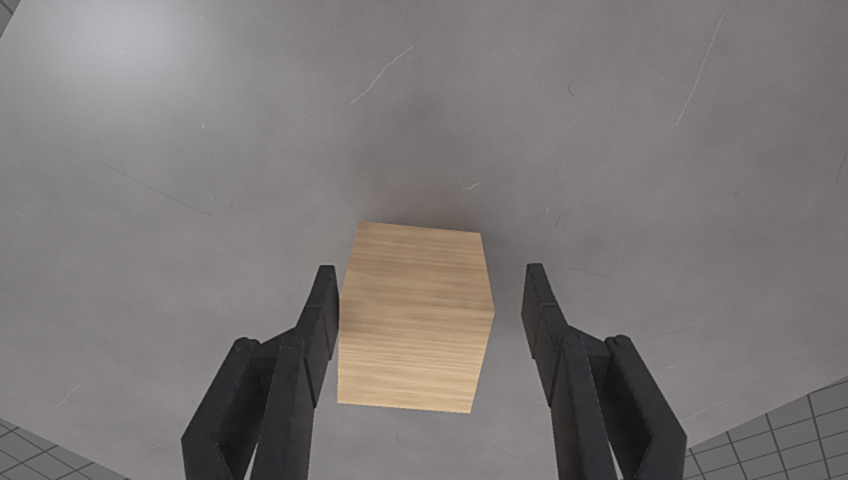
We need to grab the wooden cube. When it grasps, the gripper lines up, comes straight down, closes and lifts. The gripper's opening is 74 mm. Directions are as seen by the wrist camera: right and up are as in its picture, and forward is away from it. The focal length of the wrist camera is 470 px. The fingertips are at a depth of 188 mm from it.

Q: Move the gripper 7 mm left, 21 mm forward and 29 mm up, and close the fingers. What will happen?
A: It slips out as the fingers close.

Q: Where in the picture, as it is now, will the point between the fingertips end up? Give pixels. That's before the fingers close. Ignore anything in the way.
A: (414, 219)

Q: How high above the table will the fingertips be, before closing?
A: 13 mm
